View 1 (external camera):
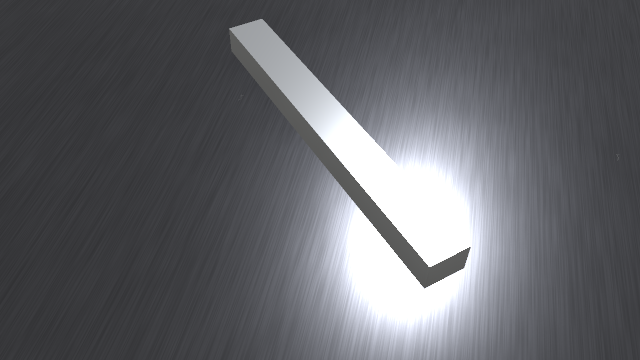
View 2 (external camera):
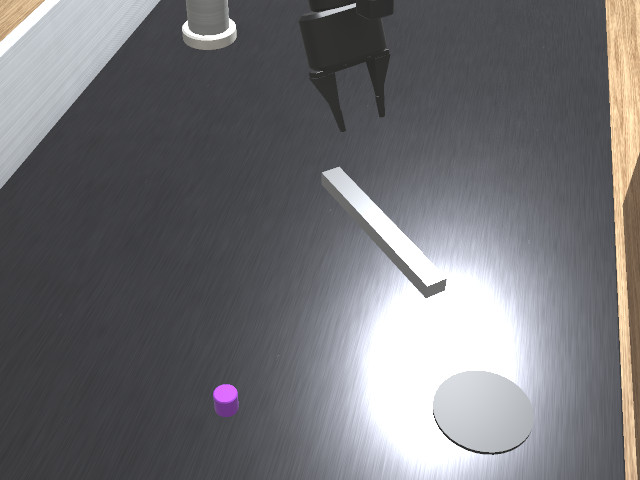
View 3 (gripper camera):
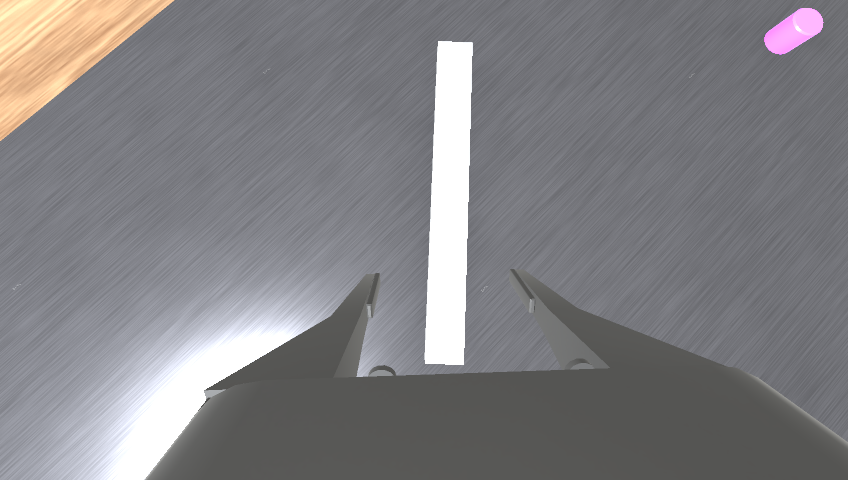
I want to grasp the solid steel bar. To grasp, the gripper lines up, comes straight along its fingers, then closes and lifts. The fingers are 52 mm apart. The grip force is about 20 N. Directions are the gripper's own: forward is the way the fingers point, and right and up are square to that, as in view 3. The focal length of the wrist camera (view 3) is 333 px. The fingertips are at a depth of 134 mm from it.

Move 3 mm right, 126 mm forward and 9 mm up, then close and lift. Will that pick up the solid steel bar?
Yes
